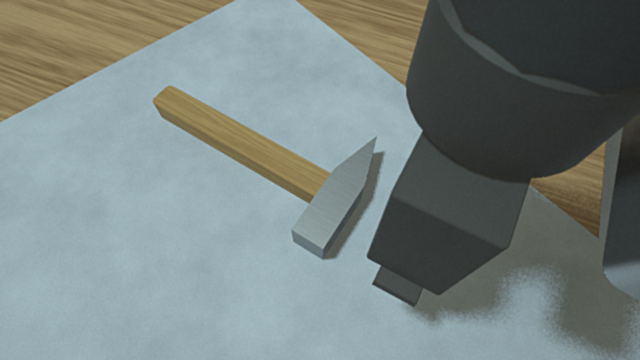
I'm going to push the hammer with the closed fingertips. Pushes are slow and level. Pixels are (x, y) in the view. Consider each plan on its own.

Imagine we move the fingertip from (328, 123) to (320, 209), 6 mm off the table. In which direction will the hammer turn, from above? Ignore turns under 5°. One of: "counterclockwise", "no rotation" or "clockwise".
counterclockwise

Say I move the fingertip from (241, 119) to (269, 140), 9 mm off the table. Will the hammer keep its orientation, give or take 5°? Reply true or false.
true

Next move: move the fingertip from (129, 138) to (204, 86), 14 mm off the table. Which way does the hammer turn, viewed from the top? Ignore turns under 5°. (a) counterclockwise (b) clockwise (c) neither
b

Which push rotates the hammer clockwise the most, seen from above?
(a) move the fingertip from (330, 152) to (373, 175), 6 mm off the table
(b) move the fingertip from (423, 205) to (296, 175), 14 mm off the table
(a)

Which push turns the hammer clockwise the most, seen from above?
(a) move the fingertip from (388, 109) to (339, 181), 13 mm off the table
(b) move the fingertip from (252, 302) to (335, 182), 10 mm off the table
(a)

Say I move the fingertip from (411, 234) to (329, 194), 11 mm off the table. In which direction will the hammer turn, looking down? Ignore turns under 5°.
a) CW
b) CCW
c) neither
c

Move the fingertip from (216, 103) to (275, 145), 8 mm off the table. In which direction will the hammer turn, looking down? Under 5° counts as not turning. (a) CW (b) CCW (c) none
c

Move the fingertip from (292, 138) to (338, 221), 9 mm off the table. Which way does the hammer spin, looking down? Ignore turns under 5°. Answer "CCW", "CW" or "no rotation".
CCW

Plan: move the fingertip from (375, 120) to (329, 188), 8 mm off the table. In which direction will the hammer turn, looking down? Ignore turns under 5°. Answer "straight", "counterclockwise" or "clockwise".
straight

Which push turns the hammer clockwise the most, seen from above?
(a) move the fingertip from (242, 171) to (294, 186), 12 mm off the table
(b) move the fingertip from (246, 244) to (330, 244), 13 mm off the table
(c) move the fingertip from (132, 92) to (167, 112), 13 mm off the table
(a)

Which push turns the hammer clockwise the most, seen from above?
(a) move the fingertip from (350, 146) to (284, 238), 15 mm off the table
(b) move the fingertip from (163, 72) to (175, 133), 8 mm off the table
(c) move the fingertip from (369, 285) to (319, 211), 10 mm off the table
(c)
